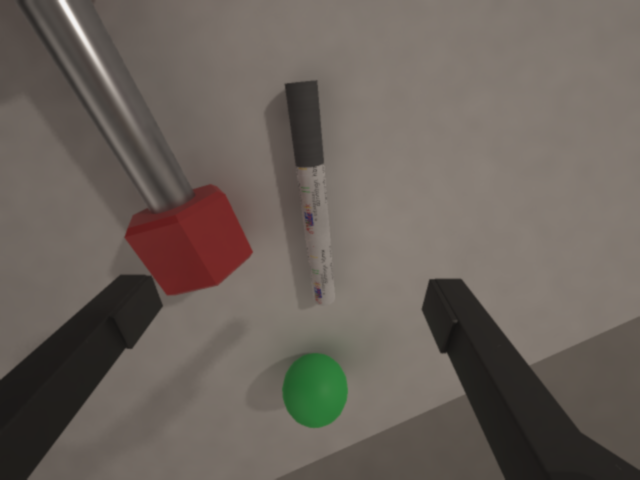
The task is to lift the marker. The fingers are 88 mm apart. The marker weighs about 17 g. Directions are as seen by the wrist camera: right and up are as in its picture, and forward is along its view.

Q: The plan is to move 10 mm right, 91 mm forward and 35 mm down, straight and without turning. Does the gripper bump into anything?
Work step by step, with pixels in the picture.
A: Path of the gripper's tip: (291, 292) to (320, 317)
Height above the table: 93 mm to 31 mm
Nothing is in the way.
Answer: No.

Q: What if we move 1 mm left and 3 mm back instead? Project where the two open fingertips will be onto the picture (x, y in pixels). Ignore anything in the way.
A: (150, 292) and (426, 296)

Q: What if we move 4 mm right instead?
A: (171, 290) and (437, 294)

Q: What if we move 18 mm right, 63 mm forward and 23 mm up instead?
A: (257, 229) and (414, 231)

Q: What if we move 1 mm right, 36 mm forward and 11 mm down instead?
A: (205, 299) and (395, 301)
